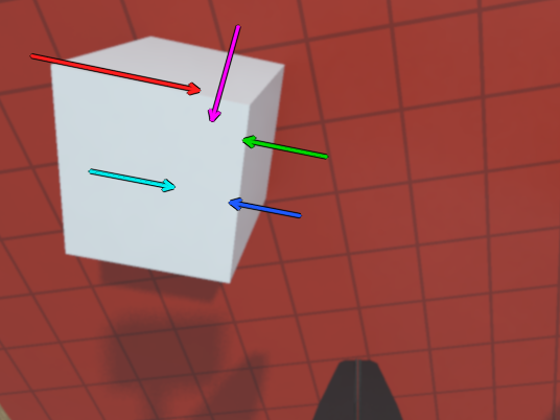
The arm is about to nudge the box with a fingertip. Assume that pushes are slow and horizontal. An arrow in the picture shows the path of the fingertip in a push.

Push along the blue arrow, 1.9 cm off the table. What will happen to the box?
It slides, and turns clockwise by about 30° (seen from above).
